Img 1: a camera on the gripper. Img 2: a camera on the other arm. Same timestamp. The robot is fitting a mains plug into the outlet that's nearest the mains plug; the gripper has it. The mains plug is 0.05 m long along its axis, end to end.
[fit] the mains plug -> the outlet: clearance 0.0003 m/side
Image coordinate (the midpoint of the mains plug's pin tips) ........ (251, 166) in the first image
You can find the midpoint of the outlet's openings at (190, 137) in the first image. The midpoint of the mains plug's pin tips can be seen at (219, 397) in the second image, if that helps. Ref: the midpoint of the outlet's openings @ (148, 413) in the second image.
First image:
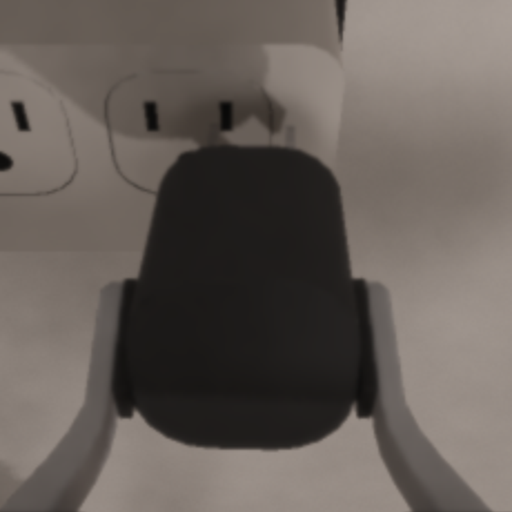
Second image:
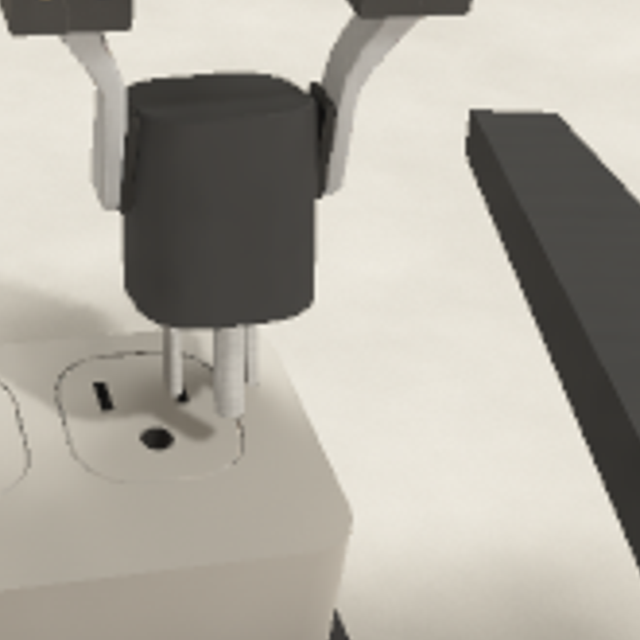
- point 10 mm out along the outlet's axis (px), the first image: (187, 180)
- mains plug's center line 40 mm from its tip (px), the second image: (216, 156)
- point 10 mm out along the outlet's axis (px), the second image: (153, 366)
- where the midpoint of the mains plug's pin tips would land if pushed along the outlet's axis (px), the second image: (216, 418)
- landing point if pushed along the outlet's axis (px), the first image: (251, 148)

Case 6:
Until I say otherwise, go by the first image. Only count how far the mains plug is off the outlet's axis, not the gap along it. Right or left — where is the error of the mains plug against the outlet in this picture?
Right

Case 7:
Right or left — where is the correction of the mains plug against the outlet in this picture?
Left

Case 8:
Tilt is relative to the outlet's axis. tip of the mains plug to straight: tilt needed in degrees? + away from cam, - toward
-17°

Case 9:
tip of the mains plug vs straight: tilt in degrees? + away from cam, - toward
+17°

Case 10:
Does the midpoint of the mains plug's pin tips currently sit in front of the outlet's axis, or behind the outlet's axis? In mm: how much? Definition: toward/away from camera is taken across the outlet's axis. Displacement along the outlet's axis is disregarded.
behind, 2.2 mm

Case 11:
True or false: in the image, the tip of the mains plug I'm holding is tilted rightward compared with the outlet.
True

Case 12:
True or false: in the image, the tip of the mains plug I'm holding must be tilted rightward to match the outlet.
False
